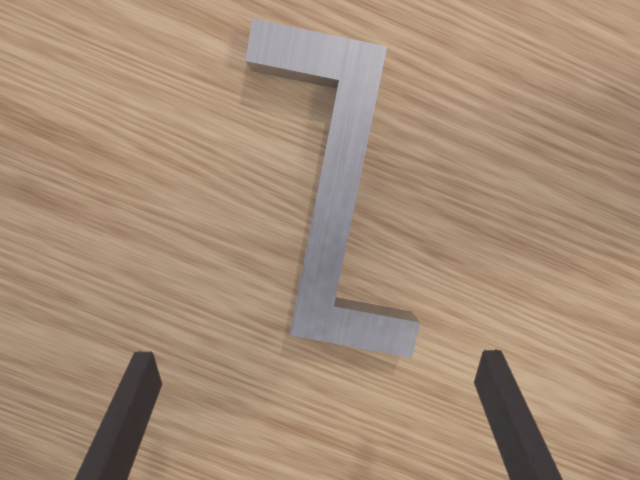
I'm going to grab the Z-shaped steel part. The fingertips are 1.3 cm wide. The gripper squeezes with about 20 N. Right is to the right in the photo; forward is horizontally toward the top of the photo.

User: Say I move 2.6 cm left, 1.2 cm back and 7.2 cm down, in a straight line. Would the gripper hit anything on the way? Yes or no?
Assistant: Yes
